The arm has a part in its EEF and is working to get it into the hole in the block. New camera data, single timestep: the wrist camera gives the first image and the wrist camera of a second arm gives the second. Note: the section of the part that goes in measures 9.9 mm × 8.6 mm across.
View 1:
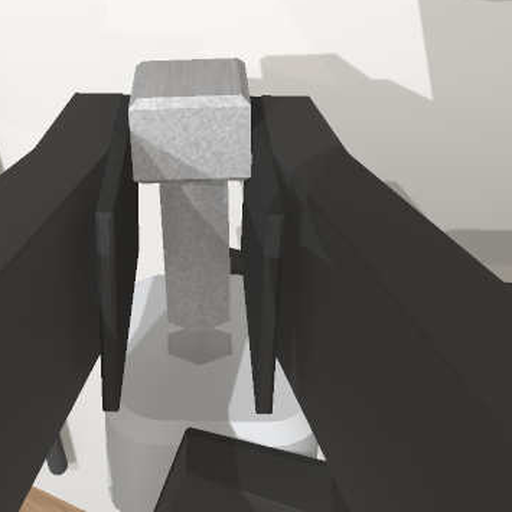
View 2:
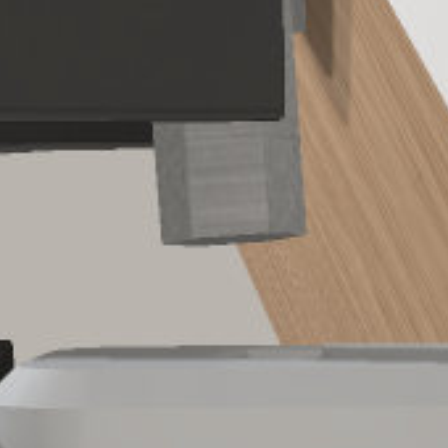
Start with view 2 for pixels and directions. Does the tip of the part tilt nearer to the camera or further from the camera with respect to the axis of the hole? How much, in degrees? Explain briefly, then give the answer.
If it were straight, the part would be seen about 91° from end-on
It's seen about 94° from end-on
Its back end leans 94 - 91 = 3° further from the camera, so its tip points nearer to the camera
=> 3 degrees nearer

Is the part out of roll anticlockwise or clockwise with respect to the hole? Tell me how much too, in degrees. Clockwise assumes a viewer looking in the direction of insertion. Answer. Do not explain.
0 degrees

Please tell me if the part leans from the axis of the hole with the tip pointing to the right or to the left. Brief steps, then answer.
Tip at [234, 239]
10 mm back along its center line: [223, 90]
If it were straight, that would be at [231, 88]
The difference has a component of 9.0 px to the left
At about 14.87 px/mm, that's 9.0 / 14.87 = 0.6 mm
Its back end leans asin(0.6 / 10) = 3° that way, so its tip points to the right
=> Right

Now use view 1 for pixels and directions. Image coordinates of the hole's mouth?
[199, 341]

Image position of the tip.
[199, 310]

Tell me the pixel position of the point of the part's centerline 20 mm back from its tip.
[194, 184]

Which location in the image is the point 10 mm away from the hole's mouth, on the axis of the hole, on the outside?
[201, 283]

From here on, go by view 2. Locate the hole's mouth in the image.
[284, 353]

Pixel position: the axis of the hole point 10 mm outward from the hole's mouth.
[283, 205]

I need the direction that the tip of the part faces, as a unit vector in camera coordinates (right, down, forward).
[0.07, 0.99, 0.10]

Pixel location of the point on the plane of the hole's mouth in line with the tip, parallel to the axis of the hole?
[235, 353]

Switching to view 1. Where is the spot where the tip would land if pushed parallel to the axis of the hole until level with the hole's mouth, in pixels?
[198, 356]

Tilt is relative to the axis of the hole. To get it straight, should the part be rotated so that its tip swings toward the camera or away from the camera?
Toward the camera

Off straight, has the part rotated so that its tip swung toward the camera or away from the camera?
Away from the camera
